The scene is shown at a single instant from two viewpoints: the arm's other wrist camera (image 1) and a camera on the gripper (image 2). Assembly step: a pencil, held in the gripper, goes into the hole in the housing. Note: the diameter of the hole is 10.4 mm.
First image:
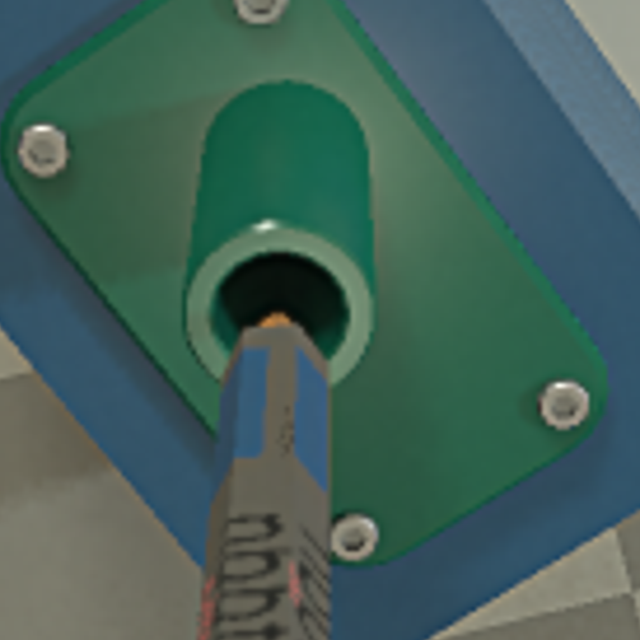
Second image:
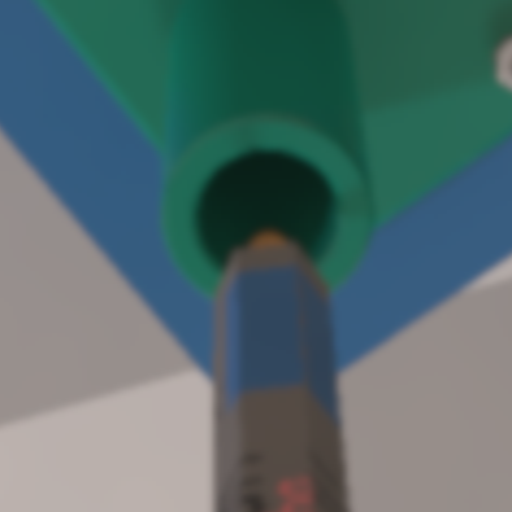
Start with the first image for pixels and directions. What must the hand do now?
It's lined up and straight, so push it straight in.
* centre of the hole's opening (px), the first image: [279, 315]
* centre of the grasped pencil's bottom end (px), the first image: [278, 316]
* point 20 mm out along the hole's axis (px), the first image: [274, 425]
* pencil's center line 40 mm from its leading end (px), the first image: [266, 566]
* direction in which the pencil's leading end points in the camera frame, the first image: [0.02, -0.37, 0.93]
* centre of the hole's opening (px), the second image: [267, 217]
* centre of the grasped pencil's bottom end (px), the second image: [268, 236]
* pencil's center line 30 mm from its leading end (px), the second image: [277, 429]
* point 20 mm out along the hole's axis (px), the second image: [272, 336]
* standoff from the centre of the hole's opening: 1.8 mm
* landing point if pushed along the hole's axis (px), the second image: [268, 226]
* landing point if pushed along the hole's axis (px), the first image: [278, 307]
